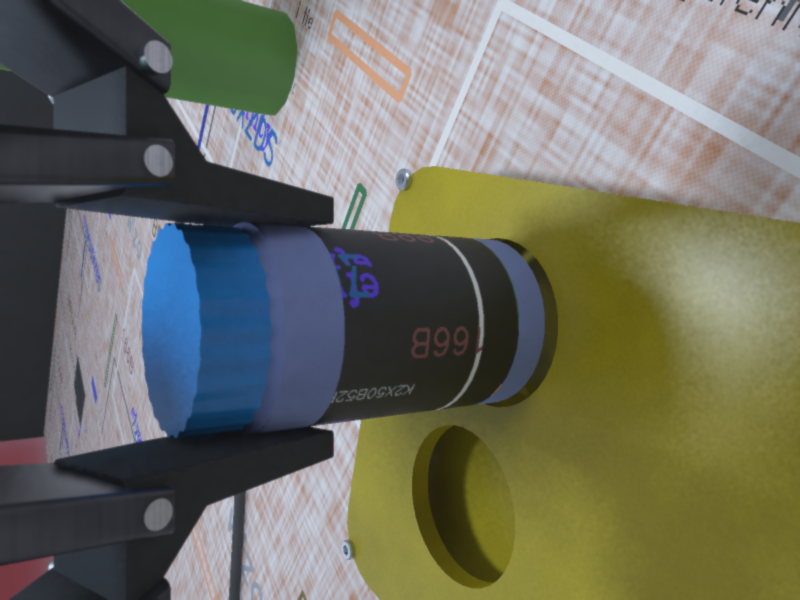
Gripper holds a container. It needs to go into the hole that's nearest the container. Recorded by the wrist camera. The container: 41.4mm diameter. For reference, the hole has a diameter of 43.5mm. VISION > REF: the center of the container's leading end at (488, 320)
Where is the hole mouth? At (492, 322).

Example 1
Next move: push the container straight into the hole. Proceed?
Yes. It's lined up and straight, so slide it straight in.
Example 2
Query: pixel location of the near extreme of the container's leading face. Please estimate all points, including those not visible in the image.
(543, 318)
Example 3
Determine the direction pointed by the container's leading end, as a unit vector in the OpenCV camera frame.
[0.82, 0.00, 0.58]
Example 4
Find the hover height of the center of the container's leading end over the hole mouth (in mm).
1.4
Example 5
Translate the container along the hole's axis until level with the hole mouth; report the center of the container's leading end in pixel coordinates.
(492, 320)
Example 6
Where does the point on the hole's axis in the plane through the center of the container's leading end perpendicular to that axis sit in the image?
(488, 322)
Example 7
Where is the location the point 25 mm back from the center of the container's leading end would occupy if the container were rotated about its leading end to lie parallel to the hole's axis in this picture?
(410, 322)
